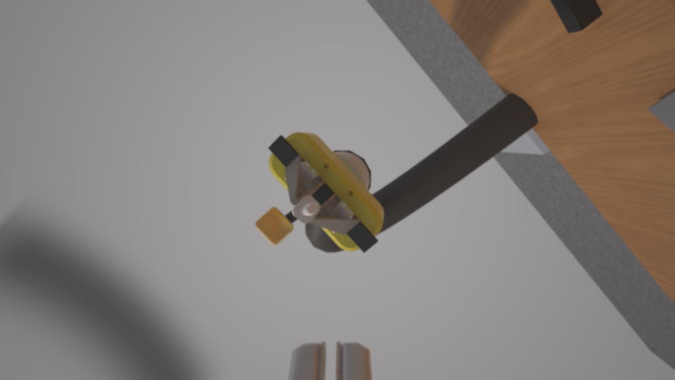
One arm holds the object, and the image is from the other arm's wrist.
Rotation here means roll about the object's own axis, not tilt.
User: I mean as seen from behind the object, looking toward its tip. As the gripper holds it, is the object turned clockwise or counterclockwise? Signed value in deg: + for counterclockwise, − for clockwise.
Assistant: -8
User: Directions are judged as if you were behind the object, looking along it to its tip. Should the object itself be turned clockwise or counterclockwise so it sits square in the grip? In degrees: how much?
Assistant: counterclockwise, 8°
